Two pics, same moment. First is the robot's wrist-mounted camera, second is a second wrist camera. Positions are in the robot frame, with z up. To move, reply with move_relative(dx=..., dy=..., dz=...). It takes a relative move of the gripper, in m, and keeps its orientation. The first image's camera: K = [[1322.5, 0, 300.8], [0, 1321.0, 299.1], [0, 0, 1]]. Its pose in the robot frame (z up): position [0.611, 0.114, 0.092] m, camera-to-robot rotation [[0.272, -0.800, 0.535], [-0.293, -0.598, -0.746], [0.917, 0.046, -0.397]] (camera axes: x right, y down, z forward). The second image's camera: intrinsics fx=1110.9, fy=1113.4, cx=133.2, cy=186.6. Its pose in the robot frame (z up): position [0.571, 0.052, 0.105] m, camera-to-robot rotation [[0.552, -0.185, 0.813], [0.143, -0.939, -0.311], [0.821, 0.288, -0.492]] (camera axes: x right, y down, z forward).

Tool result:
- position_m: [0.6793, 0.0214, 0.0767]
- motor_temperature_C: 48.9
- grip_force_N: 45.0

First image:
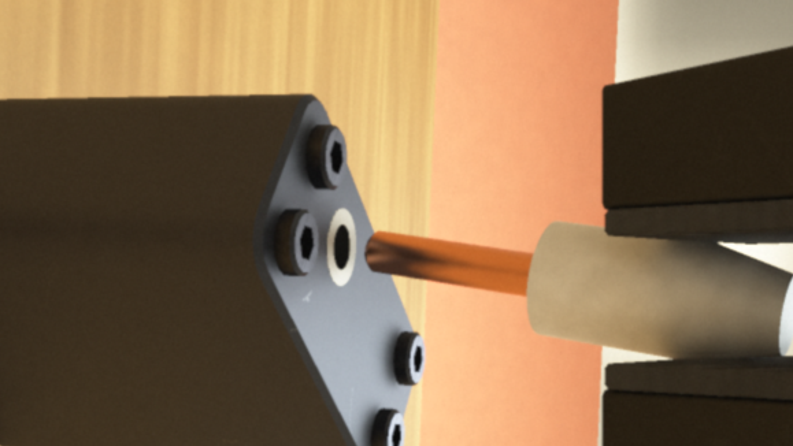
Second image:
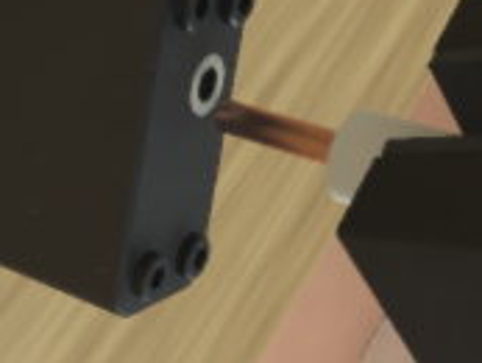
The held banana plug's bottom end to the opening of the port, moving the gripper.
move_relative(dx=-0.0025, dy=0.0036, dz=-0.0014)

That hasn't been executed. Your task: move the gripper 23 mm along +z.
move_relative(dx=0.0000, dy=0.0000, dz=0.0230)

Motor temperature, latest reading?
48.9 C
